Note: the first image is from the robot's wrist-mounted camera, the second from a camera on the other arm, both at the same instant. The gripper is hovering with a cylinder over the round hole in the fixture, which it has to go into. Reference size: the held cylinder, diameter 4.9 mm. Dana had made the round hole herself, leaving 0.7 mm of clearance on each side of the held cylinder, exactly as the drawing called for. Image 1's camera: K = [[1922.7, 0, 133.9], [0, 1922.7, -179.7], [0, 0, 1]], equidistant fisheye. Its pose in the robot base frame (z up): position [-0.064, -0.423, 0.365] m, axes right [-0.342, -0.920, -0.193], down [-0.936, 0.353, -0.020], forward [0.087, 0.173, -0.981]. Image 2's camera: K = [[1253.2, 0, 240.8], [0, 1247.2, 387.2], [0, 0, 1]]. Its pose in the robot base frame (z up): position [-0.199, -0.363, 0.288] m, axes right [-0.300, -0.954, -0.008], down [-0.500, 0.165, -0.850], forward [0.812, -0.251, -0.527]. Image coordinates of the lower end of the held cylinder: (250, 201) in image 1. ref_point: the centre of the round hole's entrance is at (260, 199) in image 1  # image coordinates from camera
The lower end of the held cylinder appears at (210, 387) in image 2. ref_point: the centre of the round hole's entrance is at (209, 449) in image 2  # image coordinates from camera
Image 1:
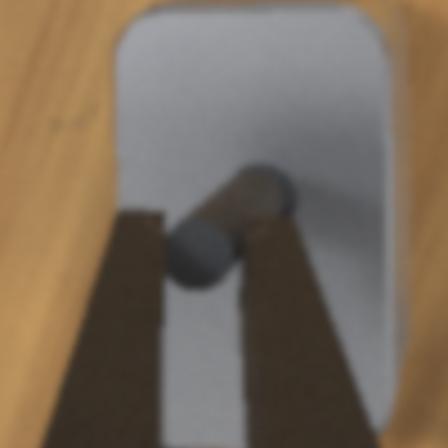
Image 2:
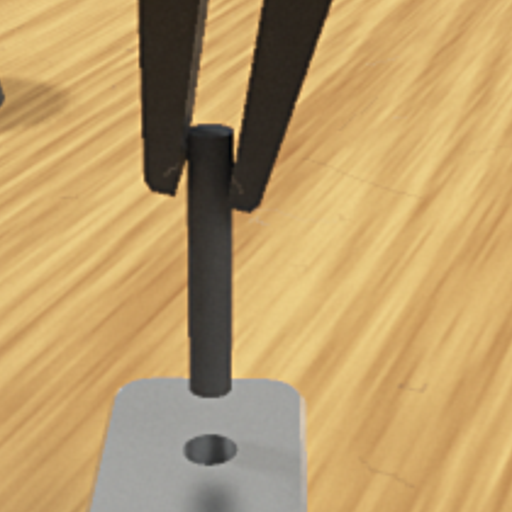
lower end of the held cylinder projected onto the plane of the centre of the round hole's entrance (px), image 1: (262, 185)
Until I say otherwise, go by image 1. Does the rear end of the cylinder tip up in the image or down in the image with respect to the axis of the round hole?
up
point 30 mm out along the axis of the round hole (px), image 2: (203, 210)
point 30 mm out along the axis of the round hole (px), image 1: (204, 274)
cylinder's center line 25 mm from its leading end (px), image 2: (210, 176)
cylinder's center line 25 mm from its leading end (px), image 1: (206, 244)
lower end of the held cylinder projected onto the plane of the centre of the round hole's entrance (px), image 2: (211, 443)
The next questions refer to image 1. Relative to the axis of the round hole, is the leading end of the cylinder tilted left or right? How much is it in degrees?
left, 1°
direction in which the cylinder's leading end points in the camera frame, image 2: [-0.01, 0.88, 0.48]
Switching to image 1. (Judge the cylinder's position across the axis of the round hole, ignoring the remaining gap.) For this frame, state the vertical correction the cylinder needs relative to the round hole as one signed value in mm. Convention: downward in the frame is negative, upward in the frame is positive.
-1.2 mm
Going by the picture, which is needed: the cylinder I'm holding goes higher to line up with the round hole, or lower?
lower
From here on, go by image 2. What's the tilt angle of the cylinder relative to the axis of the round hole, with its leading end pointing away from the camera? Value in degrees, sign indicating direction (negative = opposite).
-3
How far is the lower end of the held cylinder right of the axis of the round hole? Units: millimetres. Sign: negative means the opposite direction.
0.2
